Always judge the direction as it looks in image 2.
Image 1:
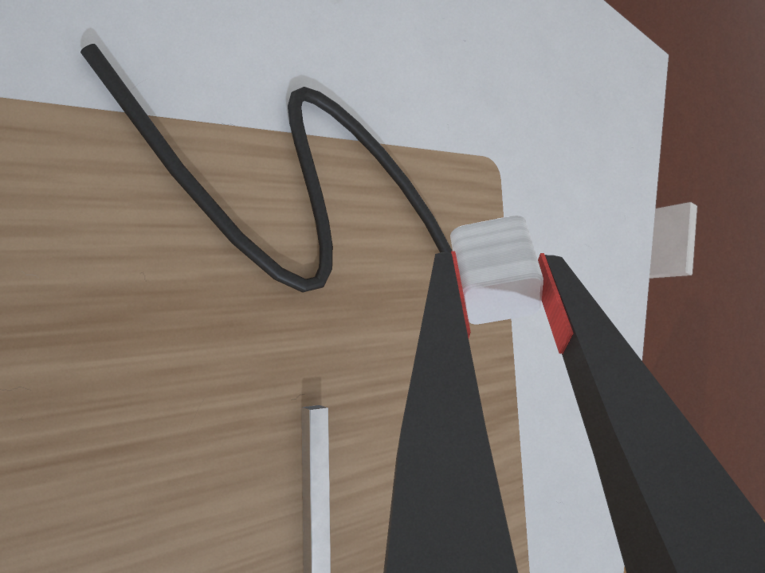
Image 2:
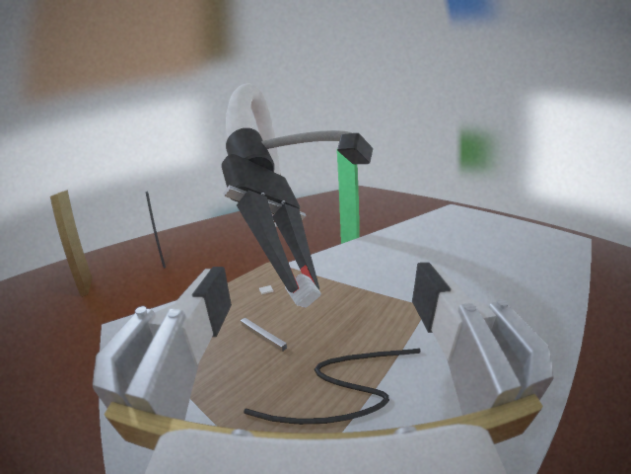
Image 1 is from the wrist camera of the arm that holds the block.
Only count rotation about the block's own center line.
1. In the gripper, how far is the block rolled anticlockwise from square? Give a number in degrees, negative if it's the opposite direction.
-16
